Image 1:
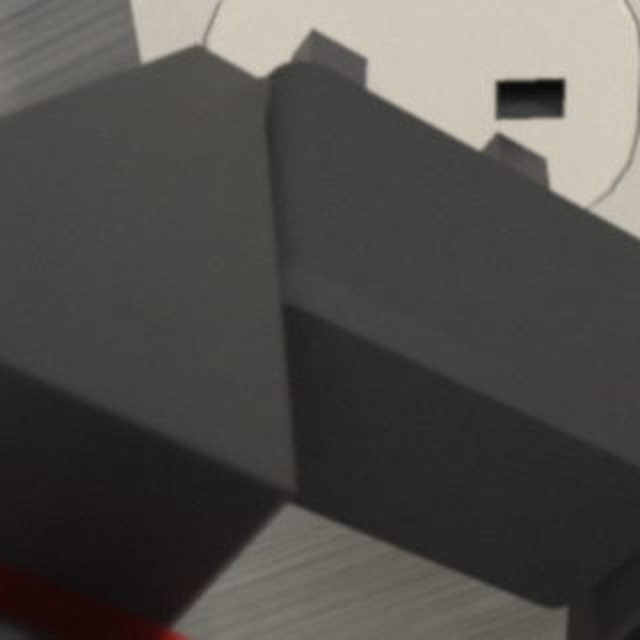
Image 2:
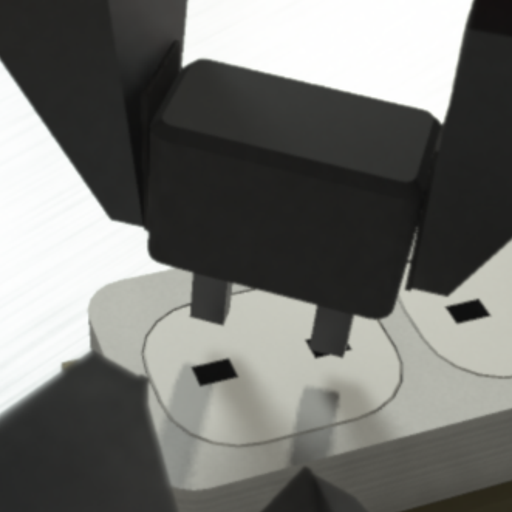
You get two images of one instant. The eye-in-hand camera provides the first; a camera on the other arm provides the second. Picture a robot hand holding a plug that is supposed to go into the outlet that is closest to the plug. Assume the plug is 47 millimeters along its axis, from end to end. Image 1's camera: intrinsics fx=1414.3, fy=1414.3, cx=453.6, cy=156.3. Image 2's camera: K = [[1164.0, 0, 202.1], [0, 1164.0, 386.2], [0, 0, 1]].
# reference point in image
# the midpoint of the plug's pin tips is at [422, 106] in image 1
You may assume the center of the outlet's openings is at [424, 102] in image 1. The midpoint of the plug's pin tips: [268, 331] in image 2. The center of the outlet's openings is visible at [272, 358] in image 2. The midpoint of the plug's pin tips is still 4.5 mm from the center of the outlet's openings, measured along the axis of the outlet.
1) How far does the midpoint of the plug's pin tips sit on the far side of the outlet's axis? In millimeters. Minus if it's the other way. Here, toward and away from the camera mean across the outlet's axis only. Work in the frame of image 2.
2.2
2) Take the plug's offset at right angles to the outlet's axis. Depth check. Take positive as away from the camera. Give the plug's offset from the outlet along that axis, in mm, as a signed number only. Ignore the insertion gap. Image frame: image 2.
+2.2
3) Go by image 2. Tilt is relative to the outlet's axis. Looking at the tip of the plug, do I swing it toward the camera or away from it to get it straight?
Toward
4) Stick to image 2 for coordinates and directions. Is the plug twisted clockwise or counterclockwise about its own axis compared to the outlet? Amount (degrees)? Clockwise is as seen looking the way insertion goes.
clockwise, 37°
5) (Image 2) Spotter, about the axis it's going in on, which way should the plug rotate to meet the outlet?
Counterclockwise
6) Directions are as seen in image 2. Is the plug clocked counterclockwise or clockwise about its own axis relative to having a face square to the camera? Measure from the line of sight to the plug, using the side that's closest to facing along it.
clockwise
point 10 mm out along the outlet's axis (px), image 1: [424, 157]
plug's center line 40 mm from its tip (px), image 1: [430, 401]
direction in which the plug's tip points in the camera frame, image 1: [-0.03, -0.60, 0.80]
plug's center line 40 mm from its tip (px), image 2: [294, 154]
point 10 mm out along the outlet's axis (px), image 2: [276, 318]
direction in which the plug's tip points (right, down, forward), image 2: [-0.05, 0.64, 0.77]
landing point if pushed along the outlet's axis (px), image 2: [266, 349]
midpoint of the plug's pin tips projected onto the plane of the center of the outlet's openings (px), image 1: [422, 82]
